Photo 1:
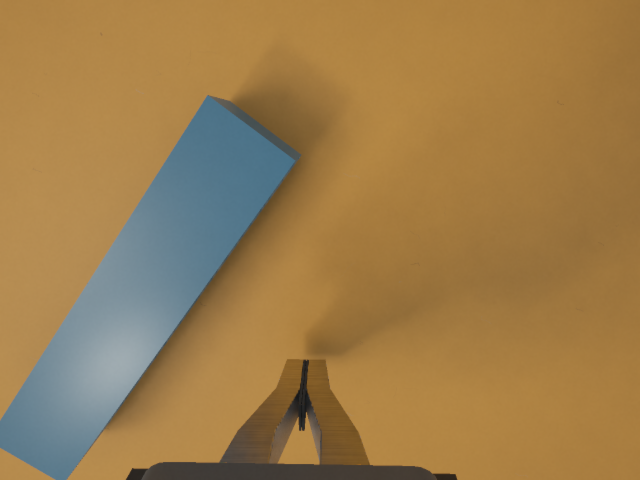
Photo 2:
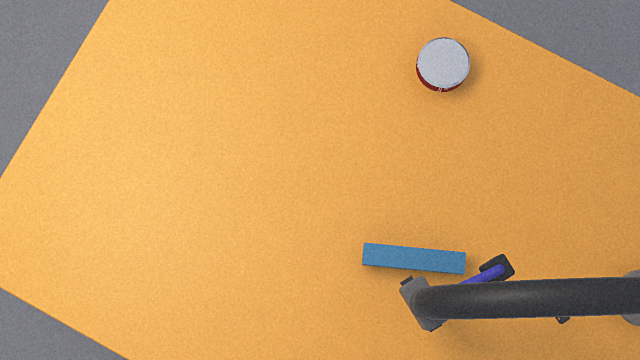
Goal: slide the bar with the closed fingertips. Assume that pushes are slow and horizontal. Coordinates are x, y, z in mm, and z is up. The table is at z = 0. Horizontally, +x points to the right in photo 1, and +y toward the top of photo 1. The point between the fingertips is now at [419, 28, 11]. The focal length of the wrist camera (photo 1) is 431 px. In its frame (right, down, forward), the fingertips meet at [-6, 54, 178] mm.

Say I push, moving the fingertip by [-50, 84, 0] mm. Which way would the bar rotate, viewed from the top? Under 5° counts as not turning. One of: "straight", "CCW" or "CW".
CCW

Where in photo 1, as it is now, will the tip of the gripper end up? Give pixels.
[168, 164]

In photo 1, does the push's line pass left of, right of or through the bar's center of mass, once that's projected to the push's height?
Right of it
